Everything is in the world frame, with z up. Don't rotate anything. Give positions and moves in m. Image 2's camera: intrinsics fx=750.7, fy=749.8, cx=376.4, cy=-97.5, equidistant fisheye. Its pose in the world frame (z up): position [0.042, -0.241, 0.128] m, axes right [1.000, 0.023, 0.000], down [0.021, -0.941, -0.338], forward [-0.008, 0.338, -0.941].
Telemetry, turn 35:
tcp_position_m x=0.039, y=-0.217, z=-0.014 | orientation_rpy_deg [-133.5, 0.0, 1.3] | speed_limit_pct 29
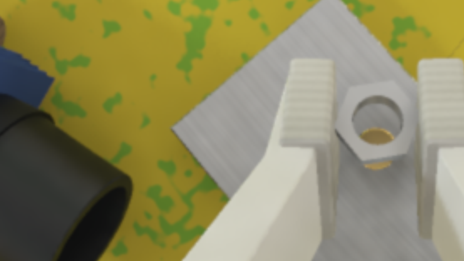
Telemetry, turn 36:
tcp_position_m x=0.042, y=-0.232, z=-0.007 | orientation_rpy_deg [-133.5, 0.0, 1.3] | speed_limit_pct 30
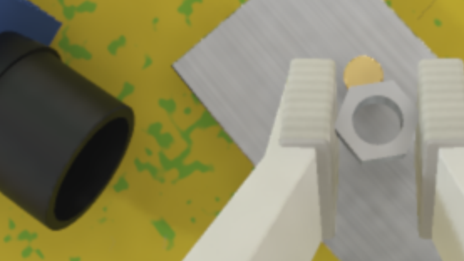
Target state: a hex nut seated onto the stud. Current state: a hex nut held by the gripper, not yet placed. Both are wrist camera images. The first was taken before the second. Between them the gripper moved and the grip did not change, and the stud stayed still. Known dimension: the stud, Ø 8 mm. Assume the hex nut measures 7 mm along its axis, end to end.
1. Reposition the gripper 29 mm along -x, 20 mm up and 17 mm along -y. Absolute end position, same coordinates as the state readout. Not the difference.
x=0.013, y=-0.249, z=0.013
